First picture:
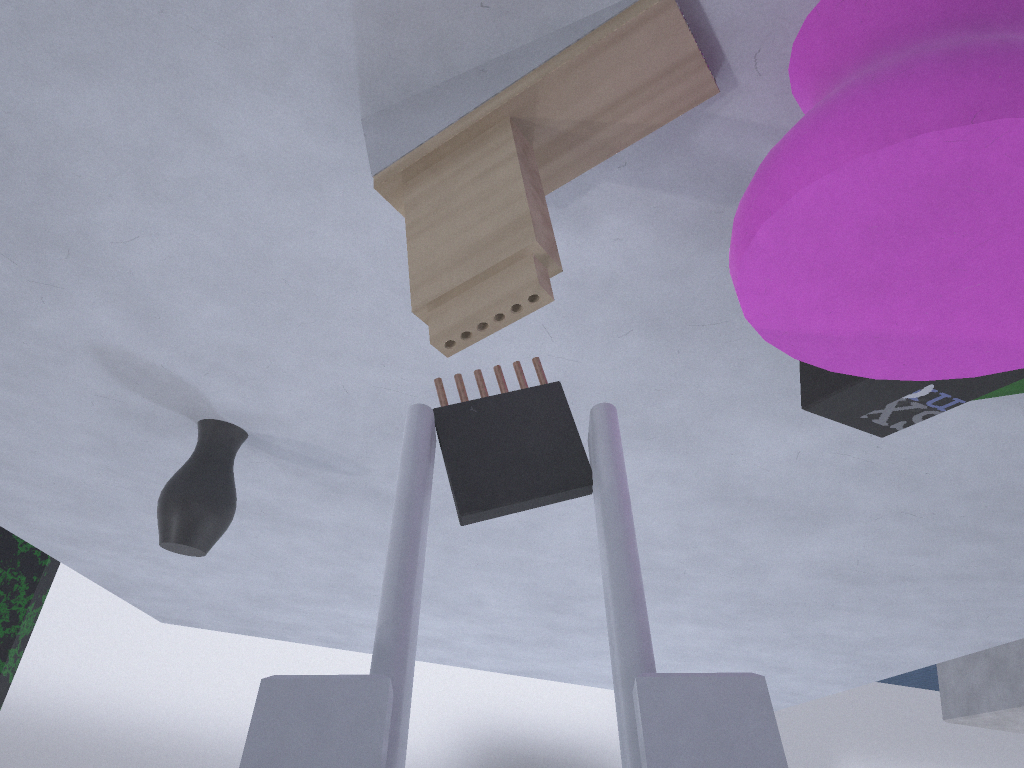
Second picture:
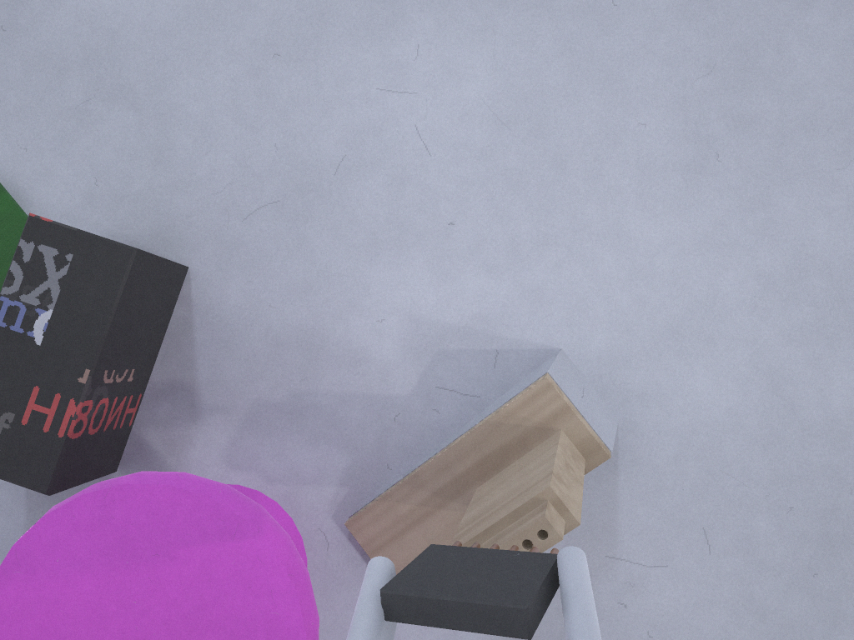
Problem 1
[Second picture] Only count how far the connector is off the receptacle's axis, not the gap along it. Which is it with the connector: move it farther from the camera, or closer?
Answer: Move it farther from the camera, 5.4 mm.
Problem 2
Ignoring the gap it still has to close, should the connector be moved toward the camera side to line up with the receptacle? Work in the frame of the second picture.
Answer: No
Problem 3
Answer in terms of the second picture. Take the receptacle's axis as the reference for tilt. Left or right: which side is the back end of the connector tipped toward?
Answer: Left
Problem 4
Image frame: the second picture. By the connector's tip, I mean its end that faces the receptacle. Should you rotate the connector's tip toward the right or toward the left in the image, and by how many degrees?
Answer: Toward the left, 9.7°
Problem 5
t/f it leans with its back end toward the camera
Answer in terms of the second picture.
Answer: true
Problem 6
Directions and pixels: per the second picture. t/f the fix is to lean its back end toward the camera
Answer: false
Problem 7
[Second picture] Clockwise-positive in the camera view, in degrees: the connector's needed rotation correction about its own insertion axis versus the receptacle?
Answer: -33.4°
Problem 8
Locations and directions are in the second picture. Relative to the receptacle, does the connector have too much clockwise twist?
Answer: Yes.
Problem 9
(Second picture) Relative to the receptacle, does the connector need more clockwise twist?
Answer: No.
